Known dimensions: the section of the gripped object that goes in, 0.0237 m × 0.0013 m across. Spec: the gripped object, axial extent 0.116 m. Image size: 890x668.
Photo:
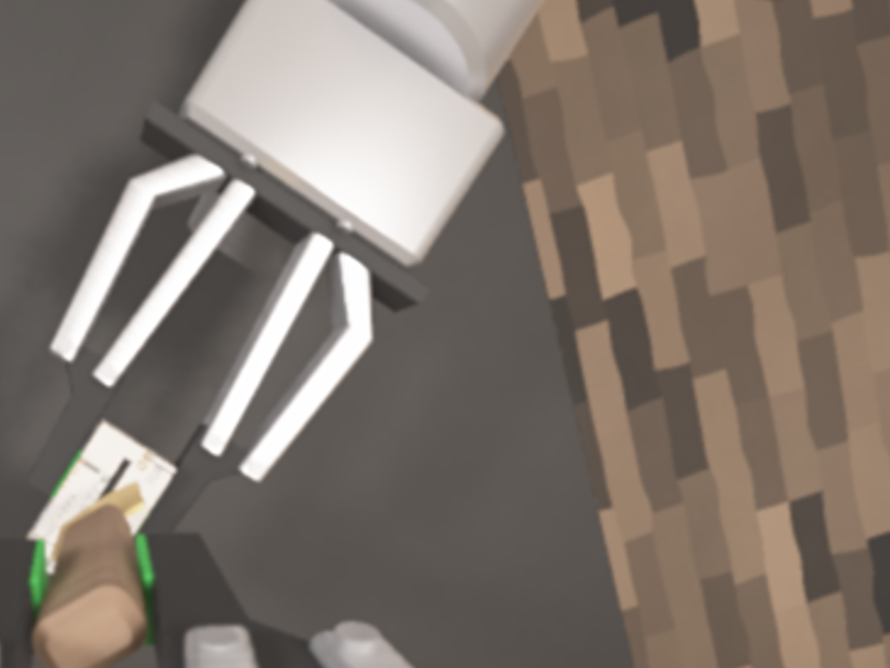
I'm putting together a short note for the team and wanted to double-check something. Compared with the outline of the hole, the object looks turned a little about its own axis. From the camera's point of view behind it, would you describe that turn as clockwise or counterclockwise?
Clockwise

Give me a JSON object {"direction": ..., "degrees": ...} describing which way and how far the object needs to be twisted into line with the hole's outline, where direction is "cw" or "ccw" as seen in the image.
{"direction": "ccw", "degrees": 26.5}

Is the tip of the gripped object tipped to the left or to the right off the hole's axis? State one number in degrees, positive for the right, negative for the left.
1.2
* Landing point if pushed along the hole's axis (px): (99, 492)
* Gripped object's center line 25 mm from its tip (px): (98, 515)

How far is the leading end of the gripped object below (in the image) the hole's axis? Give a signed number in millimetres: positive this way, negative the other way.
-1

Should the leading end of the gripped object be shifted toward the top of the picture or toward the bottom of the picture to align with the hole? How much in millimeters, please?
Down, 1 mm
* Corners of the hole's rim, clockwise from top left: (124, 456), (132, 461), (87, 532), (78, 527)
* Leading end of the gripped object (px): (100, 500)

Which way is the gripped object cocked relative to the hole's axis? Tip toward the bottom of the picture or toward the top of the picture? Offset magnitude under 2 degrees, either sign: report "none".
none

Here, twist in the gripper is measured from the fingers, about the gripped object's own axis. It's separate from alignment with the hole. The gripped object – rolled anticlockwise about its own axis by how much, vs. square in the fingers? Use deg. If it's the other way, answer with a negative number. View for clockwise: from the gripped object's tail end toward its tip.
29.3
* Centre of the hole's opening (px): (105, 494)
